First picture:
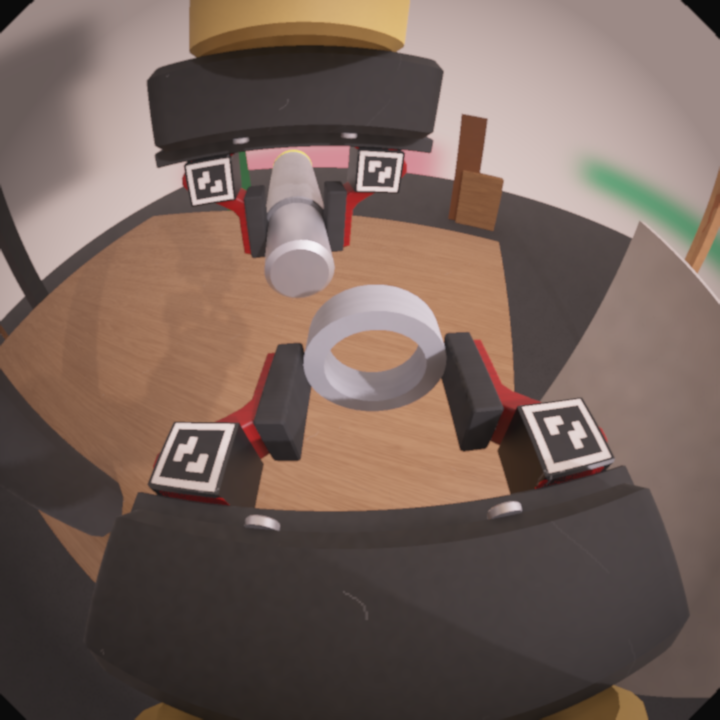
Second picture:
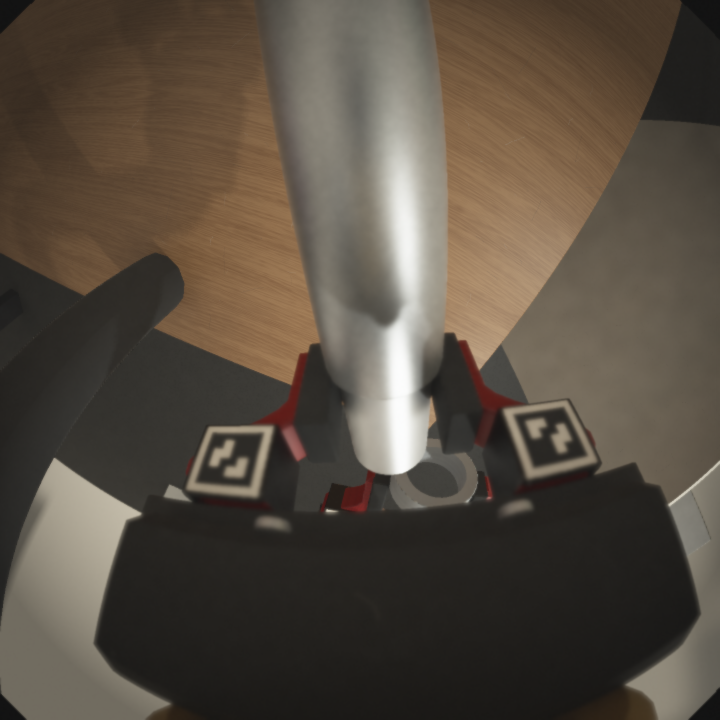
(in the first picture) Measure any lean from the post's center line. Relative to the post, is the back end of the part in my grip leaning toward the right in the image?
No

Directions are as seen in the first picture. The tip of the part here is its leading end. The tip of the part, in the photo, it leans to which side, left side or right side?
right

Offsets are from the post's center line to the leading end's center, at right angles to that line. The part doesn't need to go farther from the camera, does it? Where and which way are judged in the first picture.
No, it doesn't.

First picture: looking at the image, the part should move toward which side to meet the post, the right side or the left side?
the left side

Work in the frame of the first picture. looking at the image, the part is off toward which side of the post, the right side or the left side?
the right side

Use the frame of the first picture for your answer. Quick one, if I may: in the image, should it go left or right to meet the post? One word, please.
left

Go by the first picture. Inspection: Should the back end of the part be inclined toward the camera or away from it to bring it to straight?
The back end should be inclined 8° away from the camera.
